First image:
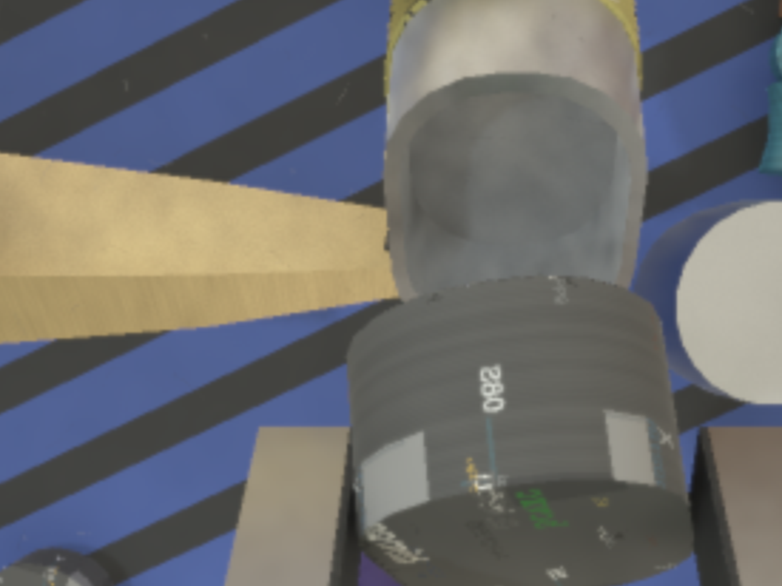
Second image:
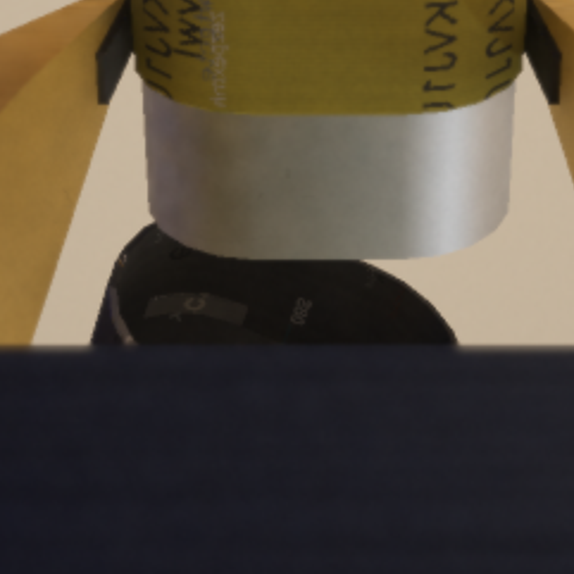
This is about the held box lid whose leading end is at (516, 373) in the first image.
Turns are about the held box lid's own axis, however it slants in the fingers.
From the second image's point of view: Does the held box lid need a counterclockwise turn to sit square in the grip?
Yes
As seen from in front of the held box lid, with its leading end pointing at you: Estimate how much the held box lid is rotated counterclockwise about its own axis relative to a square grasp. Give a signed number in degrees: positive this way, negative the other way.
-11.5
